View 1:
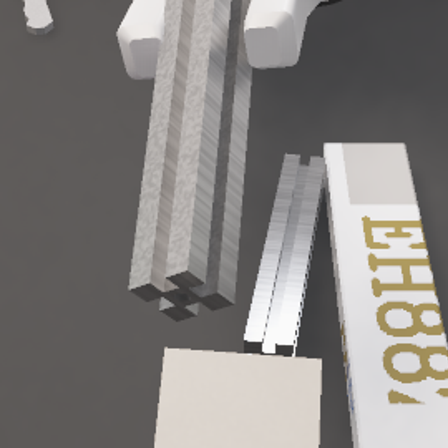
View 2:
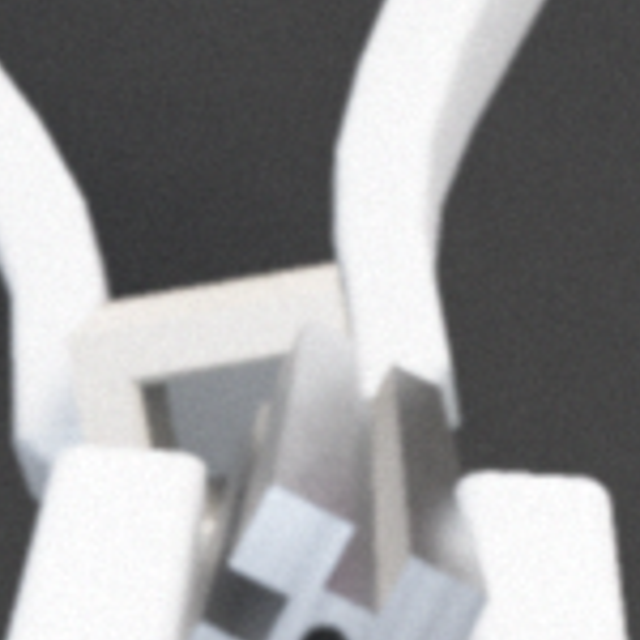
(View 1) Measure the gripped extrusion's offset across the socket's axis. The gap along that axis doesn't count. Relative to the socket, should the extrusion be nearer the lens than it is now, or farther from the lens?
Farther

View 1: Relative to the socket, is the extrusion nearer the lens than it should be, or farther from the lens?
Nearer

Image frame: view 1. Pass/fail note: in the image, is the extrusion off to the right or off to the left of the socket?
Off to the left
